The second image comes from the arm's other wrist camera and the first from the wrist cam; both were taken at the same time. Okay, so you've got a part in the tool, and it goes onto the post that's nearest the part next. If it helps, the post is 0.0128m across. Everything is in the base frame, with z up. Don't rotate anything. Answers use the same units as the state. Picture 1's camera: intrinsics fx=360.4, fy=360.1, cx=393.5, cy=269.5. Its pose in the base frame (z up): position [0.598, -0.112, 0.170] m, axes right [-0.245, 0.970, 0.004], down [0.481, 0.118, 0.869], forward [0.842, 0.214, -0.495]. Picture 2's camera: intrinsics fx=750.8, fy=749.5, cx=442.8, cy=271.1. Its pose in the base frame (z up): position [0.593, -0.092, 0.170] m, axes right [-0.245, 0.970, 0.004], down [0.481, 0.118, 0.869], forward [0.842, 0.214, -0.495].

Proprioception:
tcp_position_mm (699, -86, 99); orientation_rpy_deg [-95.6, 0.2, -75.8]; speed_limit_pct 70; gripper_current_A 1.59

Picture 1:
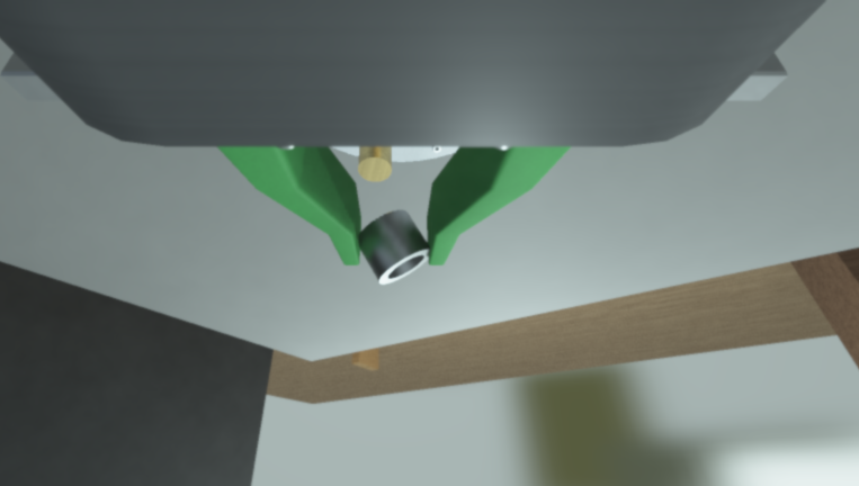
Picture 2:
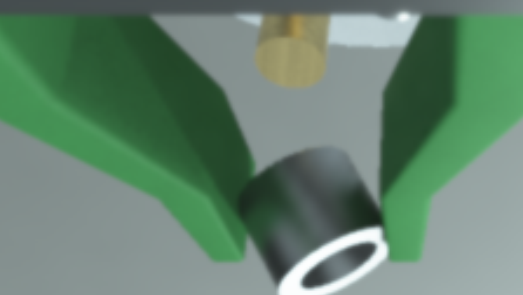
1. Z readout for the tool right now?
99 mm

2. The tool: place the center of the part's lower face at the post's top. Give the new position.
(700, -89, 72)

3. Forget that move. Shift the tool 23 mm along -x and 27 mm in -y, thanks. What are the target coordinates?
(676, -113, 99)
